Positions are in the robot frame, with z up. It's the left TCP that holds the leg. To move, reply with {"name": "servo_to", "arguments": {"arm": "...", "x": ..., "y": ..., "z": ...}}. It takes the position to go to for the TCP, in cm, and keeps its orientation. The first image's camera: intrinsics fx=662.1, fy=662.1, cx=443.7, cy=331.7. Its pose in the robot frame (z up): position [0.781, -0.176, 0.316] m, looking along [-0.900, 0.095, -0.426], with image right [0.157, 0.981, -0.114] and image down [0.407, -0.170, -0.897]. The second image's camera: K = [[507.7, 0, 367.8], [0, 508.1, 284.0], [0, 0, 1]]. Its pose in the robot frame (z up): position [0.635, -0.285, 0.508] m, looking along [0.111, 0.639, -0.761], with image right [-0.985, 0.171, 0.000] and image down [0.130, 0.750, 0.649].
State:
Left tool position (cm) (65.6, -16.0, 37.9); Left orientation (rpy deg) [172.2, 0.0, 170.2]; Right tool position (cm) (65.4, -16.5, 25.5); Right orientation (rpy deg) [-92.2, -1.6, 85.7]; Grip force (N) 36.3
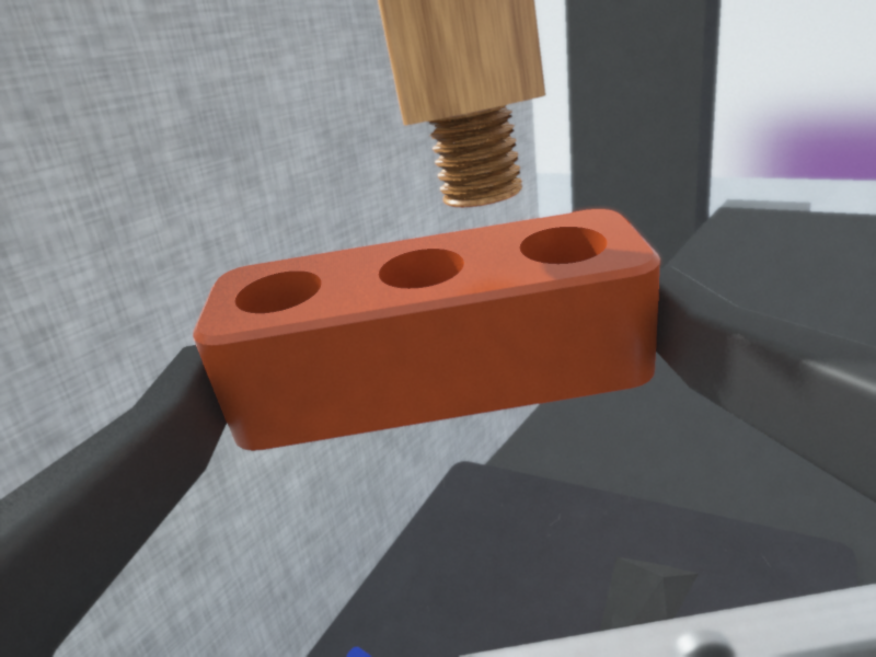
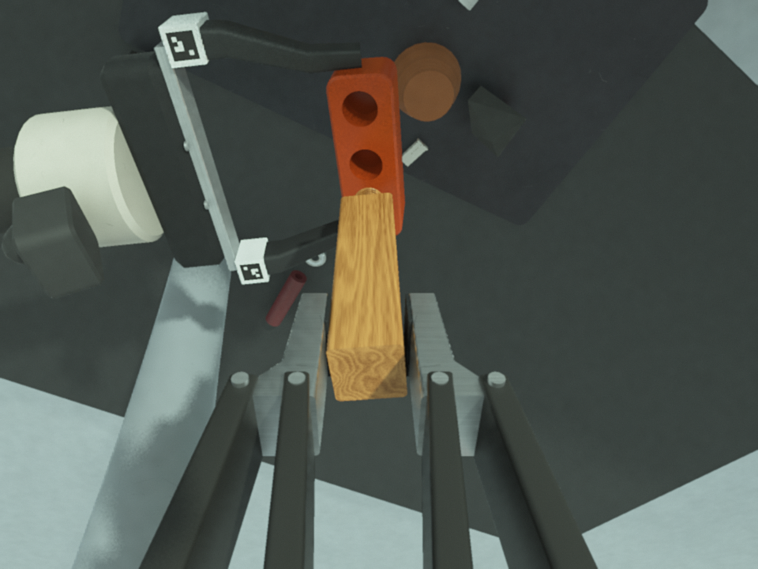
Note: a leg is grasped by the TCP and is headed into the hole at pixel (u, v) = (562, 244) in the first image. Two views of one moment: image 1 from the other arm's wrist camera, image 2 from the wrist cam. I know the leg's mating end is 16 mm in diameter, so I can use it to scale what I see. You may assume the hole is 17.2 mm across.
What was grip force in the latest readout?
36.3 N
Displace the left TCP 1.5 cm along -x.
{"name": "servo_to", "arguments": {"arm": "left", "x": 64.1, "y": -16.0, "z": 37.9}}
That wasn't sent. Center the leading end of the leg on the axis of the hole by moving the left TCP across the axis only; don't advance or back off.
{"name": "servo_to", "arguments": {"arm": "left", "x": 65.9, "y": -14.5, "z": 37.9}}
